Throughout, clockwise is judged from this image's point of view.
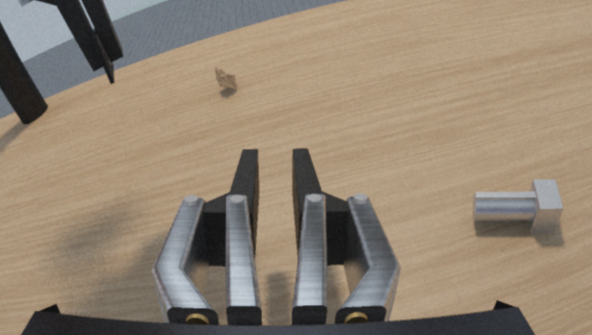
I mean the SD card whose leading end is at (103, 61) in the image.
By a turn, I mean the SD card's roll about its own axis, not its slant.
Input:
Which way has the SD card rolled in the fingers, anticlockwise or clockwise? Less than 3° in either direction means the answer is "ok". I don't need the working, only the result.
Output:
clockwise
